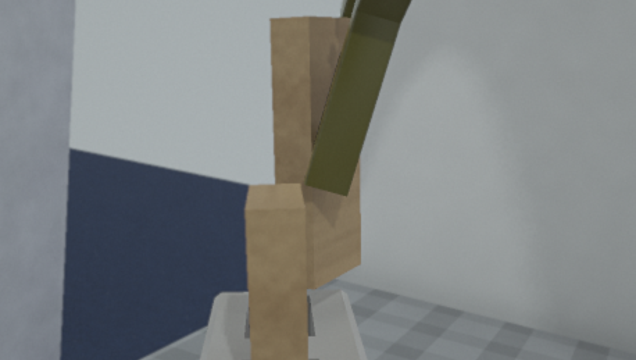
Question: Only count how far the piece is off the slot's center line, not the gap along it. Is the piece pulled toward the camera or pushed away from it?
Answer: pushed
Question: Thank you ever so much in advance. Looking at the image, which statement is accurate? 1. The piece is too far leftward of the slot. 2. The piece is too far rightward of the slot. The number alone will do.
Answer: 2
